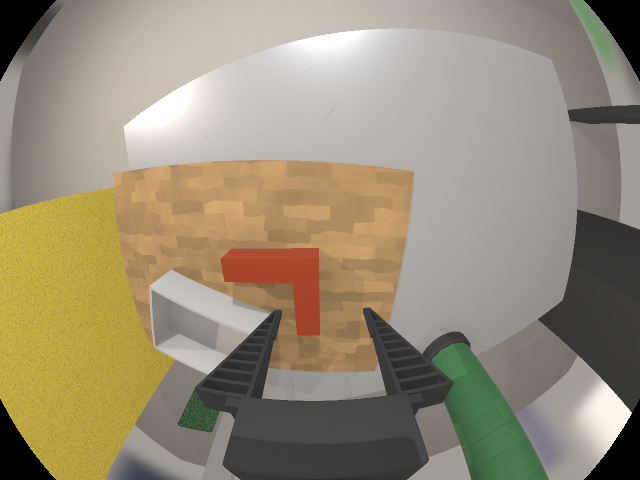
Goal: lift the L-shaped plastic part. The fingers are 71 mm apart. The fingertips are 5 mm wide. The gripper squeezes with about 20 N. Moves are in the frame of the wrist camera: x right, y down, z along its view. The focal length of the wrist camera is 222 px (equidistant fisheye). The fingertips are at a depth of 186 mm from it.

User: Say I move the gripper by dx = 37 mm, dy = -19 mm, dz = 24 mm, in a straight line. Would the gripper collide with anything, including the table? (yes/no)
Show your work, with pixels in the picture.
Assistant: Path of the gripper's tip: (322, 311) to (360, 284)
Height above the table: 81 mm to 52 mm
Nothing is in the way.
Answer: no

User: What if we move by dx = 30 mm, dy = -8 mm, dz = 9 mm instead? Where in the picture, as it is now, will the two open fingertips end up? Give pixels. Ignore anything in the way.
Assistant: (316, 300) and (392, 297)

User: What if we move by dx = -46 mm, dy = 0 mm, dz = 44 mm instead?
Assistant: (247, 297) and (311, 298)

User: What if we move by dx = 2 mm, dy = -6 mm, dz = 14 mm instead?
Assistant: (286, 301) and (362, 299)

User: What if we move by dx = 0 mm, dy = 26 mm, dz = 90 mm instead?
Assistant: (294, 309) and (349, 307)

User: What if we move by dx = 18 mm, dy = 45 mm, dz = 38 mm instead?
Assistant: (306, 339) and (371, 336)

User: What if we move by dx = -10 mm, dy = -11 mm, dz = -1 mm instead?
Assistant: (269, 300) and (351, 298)

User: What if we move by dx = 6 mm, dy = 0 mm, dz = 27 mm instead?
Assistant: (292, 303) and (363, 301)
